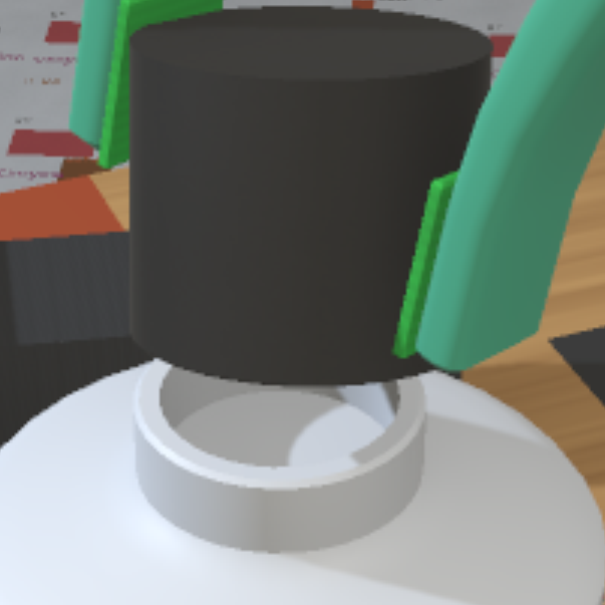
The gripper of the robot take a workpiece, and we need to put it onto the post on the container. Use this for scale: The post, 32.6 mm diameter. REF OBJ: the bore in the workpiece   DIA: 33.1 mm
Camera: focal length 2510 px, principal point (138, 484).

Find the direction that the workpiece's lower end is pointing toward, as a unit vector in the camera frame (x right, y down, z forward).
[0.00, 0.93, 0.37]
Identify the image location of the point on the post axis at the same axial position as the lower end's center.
(279, 299)
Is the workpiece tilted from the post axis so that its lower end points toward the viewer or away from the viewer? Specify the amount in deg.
16° toward
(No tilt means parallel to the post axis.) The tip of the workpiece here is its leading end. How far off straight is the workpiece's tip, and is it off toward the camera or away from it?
16°, toward the camera
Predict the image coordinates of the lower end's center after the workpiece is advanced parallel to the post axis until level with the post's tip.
(301, 426)
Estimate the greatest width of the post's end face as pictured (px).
280
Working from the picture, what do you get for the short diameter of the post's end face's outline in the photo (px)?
163
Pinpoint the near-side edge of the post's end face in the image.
(278, 480)
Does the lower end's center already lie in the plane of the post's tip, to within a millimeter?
No
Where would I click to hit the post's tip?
(279, 394)
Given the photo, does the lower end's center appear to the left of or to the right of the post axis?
Right
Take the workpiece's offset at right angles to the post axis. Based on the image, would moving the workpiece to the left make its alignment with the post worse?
No
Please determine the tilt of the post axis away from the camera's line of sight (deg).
54
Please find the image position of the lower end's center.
(302, 330)
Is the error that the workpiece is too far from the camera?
No
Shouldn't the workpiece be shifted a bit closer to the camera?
No
